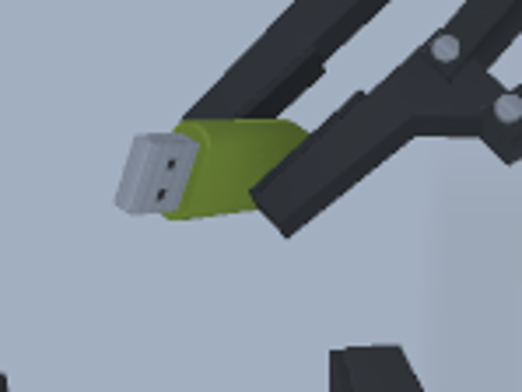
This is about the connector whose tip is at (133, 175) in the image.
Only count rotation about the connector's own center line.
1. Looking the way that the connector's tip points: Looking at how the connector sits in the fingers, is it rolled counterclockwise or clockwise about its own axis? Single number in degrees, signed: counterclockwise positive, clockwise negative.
-17

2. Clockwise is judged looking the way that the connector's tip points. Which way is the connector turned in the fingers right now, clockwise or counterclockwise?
Clockwise

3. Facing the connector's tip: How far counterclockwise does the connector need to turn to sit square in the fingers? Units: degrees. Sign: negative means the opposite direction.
-17
